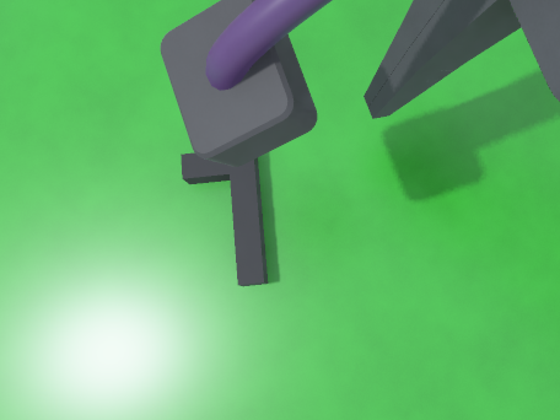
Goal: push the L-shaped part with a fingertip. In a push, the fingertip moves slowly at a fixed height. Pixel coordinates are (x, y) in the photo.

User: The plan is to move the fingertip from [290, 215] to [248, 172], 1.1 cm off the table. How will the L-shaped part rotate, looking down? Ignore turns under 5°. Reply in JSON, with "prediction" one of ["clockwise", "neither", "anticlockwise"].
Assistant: {"prediction": "anticlockwise"}
